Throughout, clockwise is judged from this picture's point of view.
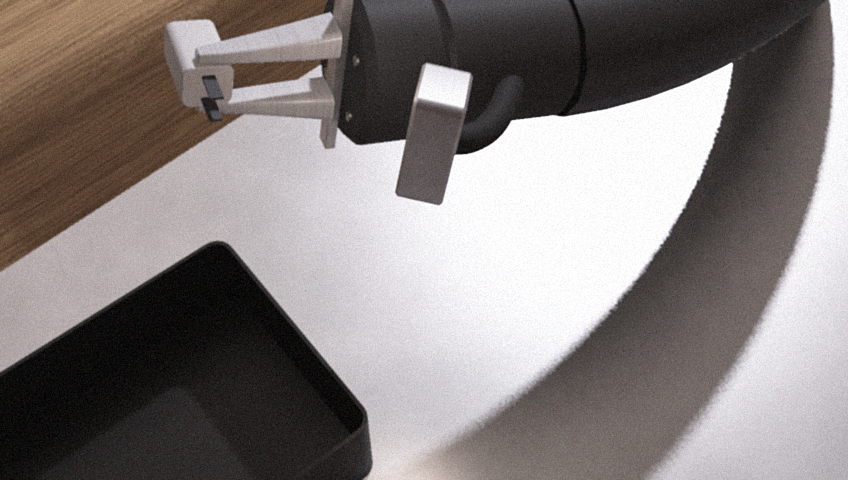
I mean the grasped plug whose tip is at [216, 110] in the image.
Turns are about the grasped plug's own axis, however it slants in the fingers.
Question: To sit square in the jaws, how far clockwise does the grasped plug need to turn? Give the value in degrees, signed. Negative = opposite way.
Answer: -1.2
